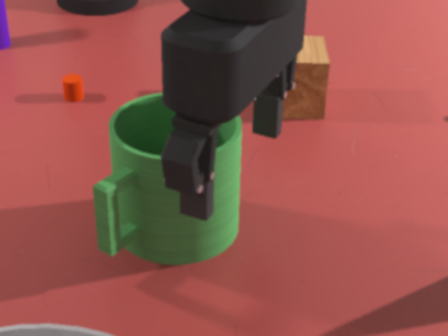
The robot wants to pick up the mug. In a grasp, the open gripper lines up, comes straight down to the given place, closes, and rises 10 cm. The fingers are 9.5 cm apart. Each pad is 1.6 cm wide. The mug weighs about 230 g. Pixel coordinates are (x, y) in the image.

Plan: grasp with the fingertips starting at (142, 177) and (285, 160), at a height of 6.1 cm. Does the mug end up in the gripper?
No.
